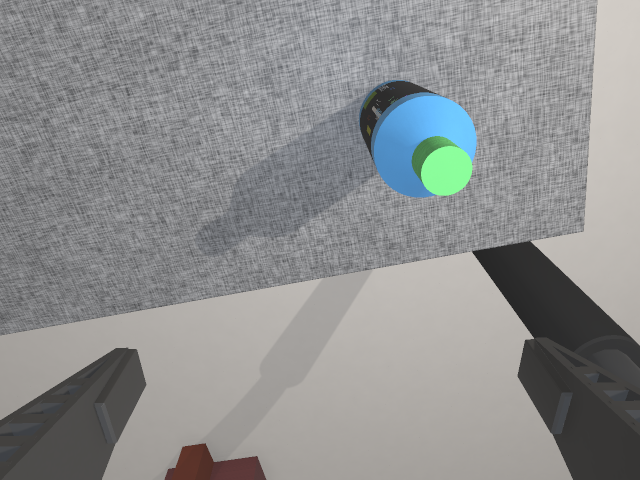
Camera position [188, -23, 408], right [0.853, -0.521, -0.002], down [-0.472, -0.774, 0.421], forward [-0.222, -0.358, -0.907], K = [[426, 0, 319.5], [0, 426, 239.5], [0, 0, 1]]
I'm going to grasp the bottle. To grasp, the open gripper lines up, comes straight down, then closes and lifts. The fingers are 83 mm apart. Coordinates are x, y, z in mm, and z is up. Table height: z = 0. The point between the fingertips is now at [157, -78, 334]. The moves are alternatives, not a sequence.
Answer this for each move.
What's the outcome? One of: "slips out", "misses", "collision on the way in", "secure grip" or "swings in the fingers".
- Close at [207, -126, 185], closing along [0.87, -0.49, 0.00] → misses
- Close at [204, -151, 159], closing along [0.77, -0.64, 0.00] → misses
